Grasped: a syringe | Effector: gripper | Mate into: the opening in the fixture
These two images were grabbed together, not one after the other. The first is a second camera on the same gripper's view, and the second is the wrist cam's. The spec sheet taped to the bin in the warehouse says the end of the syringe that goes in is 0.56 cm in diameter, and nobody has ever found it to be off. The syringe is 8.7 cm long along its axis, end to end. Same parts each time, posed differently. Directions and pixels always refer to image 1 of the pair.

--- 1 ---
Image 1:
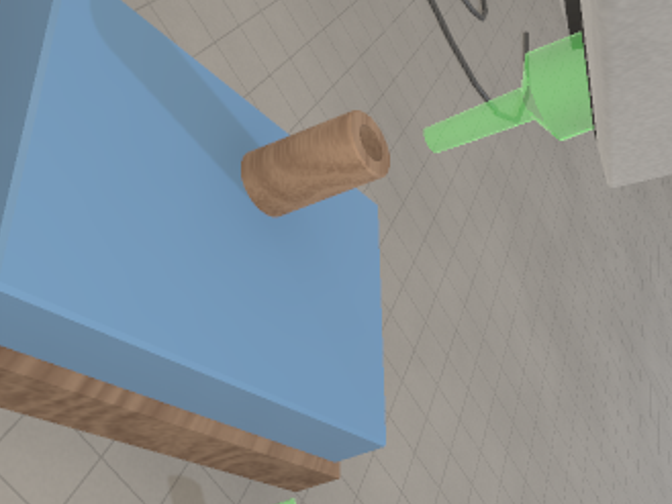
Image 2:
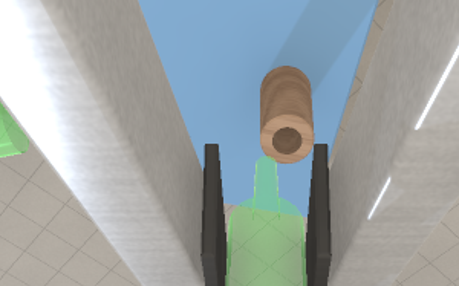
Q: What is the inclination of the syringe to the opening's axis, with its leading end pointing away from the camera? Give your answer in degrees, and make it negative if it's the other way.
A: 0

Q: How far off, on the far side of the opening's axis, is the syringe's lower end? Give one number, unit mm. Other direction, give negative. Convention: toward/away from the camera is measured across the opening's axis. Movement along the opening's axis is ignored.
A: -4
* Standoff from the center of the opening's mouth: 12 mm

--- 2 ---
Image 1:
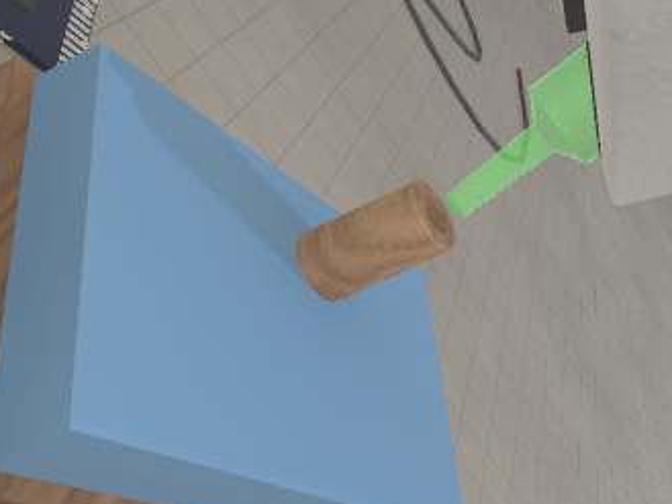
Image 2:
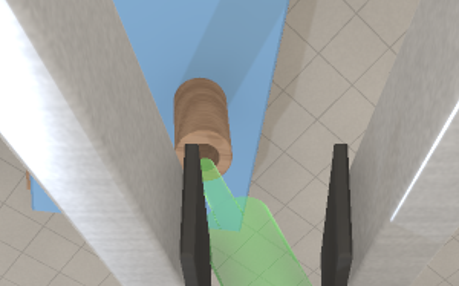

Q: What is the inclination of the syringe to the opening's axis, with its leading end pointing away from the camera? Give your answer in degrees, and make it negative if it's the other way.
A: -8

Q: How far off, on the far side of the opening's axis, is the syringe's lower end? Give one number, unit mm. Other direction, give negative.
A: 0
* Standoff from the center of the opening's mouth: 4 mm

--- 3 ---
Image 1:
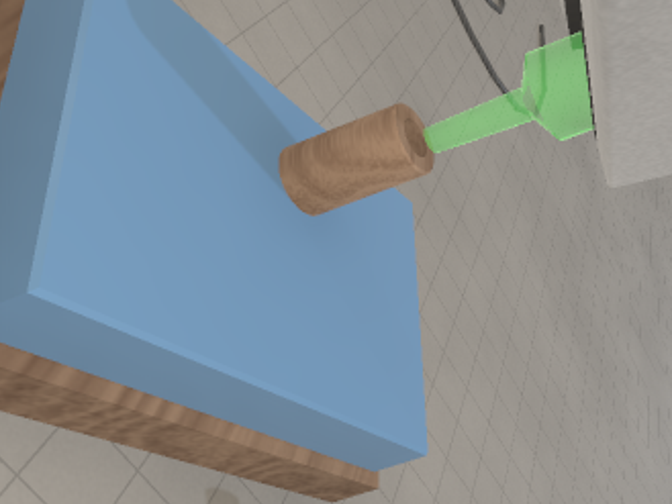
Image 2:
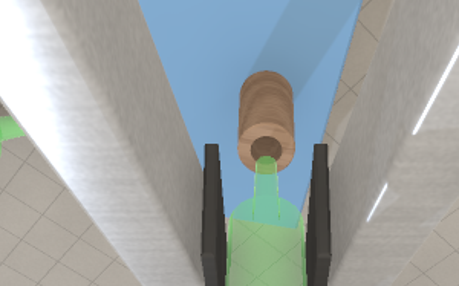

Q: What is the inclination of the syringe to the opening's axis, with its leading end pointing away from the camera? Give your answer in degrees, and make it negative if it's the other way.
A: 0

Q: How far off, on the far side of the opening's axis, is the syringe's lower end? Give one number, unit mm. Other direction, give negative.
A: +2
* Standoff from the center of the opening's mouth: 1 mm
